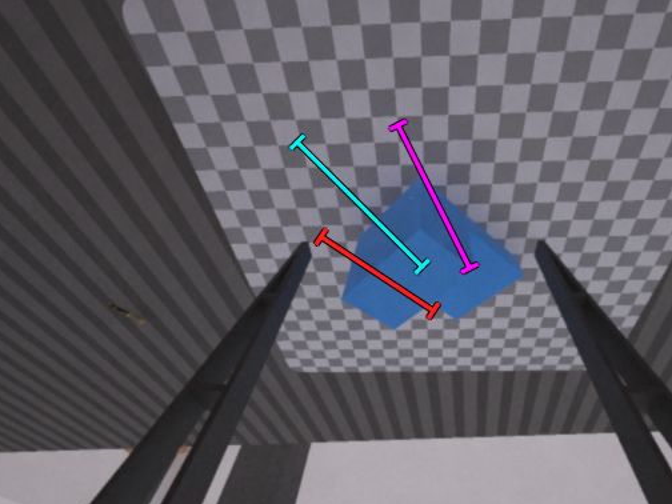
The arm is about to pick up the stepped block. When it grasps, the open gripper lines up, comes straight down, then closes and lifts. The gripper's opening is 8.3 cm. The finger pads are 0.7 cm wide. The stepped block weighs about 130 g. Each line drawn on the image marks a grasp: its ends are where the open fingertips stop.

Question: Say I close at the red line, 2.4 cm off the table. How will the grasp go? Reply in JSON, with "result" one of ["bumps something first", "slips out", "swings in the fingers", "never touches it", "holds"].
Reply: {"result": "holds"}
